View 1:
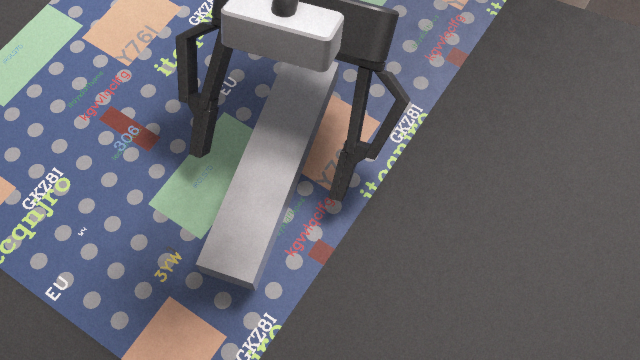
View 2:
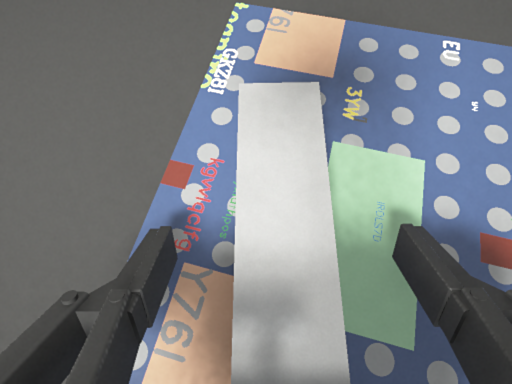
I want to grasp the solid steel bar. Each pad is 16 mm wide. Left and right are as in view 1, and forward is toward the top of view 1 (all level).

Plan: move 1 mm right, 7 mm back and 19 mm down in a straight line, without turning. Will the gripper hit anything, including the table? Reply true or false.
true
